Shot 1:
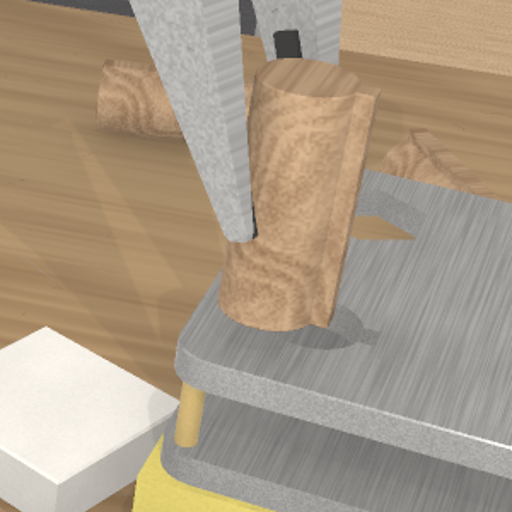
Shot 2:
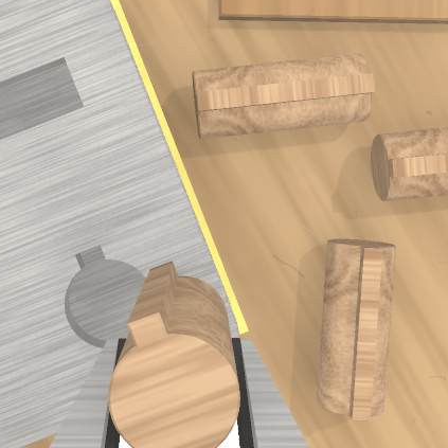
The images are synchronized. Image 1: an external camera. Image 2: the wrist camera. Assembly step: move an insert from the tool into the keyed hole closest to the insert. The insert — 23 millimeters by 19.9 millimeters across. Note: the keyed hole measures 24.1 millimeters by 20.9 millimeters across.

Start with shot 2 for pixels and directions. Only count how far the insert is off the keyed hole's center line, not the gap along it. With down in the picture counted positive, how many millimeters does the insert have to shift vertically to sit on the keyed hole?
-1.6 mm

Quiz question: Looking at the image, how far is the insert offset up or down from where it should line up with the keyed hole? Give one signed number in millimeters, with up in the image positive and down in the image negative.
-1.6 mm

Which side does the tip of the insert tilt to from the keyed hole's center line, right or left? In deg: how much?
1.7° right

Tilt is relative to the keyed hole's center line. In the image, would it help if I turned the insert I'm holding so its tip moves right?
No

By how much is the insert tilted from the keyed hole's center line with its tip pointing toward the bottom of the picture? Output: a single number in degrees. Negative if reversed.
-1.1

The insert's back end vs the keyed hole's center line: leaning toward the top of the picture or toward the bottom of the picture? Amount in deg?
1.1° down

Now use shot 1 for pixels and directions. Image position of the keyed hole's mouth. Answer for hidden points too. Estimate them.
[313, 322]

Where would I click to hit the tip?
[266, 307]

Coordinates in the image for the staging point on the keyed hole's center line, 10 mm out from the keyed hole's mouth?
[322, 281]

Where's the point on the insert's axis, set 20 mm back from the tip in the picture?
[282, 218]

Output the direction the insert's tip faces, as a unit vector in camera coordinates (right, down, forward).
[-0.07, 0.84, 0.54]

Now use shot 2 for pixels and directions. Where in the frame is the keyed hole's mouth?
[109, 304]

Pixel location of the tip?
[182, 320]

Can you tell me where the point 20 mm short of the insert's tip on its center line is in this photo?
[179, 345]

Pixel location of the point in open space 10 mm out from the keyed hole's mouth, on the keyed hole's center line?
[104, 313]

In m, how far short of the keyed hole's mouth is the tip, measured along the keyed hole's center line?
0.0095 m

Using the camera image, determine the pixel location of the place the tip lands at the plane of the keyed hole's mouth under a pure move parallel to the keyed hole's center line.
[182, 311]

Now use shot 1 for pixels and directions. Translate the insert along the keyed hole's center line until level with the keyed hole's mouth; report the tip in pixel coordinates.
[258, 347]
